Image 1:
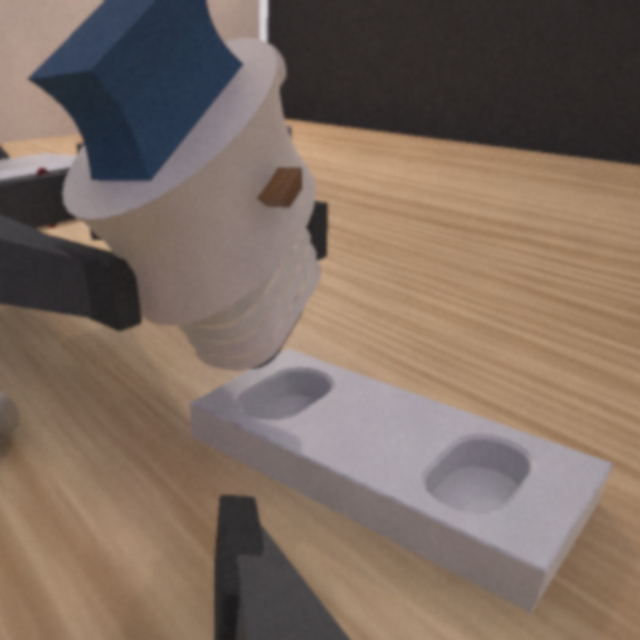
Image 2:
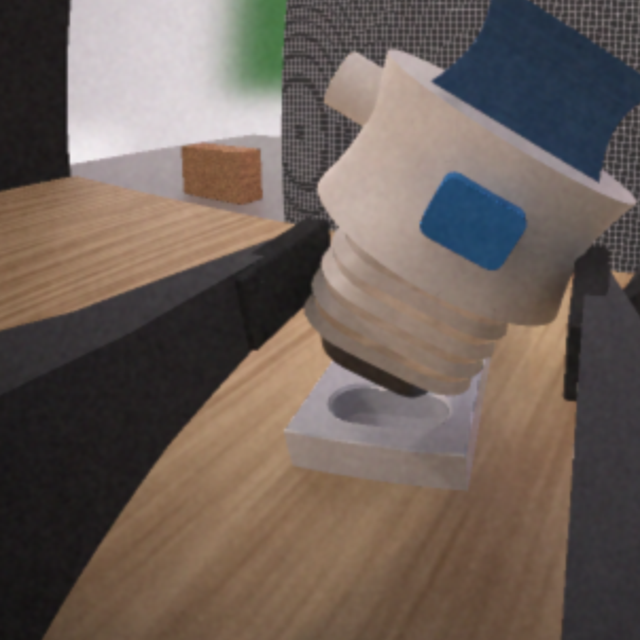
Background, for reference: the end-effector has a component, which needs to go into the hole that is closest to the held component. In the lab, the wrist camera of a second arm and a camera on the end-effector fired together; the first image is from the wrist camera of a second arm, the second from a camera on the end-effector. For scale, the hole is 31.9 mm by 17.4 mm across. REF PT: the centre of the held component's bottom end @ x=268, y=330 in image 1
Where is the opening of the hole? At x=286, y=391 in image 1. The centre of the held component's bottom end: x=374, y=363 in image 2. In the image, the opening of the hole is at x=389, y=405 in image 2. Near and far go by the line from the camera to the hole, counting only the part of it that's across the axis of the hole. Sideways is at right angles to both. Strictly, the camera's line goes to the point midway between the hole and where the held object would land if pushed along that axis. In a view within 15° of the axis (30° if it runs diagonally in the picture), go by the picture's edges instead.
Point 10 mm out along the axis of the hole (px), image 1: x=288, y=360
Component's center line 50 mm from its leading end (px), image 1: x=198, y=184
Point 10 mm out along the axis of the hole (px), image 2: x=385, y=373
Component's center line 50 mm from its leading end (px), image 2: x=475, y=190
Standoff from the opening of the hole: 17.1 mm
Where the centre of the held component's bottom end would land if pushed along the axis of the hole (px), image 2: x=381, y=421
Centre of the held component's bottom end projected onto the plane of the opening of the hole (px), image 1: x=267, y=383
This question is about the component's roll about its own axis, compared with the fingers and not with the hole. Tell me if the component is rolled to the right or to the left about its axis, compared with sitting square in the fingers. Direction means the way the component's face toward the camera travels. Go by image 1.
Right
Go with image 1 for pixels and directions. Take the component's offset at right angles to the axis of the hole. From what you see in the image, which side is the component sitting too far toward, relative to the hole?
The left
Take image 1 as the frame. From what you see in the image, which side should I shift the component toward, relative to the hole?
The right
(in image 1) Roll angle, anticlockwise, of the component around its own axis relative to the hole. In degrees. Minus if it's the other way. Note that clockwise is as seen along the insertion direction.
6.4
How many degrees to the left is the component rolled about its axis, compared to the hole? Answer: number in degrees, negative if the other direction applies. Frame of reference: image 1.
-6.4
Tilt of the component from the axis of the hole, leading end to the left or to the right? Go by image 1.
Right
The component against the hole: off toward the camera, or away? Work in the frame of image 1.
away
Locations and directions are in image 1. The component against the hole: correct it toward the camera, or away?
toward the camera
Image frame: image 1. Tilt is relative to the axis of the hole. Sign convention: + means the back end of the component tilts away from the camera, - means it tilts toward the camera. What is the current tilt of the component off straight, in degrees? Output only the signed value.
-22.9
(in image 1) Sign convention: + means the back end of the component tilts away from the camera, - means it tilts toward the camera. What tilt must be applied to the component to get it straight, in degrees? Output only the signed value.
+22.9
